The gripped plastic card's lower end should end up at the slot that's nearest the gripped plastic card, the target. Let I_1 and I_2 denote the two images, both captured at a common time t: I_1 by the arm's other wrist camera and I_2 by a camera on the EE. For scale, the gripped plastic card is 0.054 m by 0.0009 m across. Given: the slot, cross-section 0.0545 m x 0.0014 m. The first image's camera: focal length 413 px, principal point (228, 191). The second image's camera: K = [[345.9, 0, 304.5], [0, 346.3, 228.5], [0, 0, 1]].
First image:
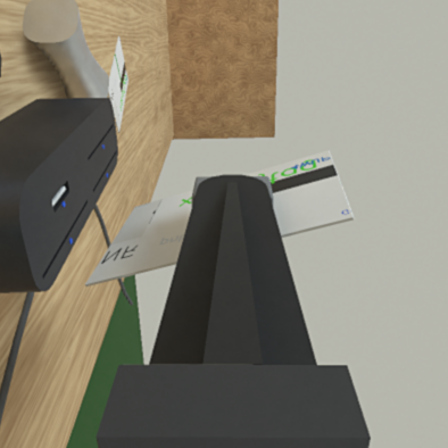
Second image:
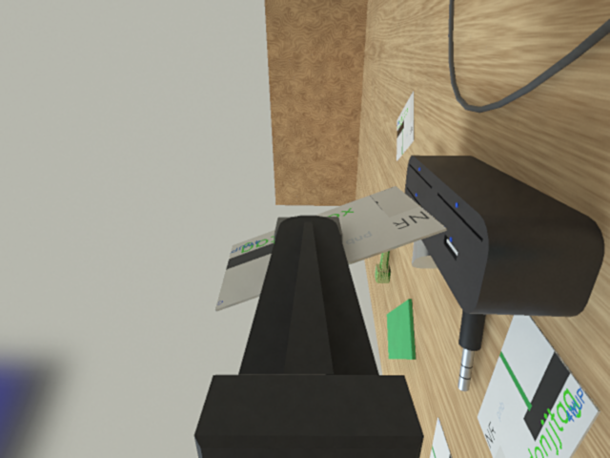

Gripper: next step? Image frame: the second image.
Tilt the gripped plastic card's back end 21° toward the top of the picture, pivoting on its tip. Shift the gripped plastic card 3 mm toward the bottom of the picture and 2 mm further from the camera. Then slide it straight in.
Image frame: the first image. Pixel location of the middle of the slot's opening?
(68, 233)
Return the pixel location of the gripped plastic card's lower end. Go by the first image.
(113, 240)
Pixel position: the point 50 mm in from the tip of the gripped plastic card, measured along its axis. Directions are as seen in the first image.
(237, 206)
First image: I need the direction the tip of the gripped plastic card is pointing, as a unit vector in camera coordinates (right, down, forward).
[-0.94, 0.27, 0.22]
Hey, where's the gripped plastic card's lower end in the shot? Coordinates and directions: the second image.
(417, 204)
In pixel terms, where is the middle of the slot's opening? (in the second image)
(456, 213)
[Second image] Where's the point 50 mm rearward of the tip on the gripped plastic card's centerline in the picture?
(303, 244)
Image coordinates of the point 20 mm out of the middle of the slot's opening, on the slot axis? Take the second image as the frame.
(407, 212)
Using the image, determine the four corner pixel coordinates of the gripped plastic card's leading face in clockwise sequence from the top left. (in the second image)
(396, 186), (444, 226), (445, 228), (397, 188)
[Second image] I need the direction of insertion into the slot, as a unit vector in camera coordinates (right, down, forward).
[1.00, 0.02, -0.06]
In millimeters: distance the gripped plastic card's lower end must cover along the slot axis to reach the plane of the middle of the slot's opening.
16 mm
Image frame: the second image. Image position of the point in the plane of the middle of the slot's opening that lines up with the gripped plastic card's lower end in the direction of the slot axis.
(457, 204)
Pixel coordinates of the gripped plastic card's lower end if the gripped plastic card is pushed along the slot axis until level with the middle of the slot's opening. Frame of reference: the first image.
(70, 242)
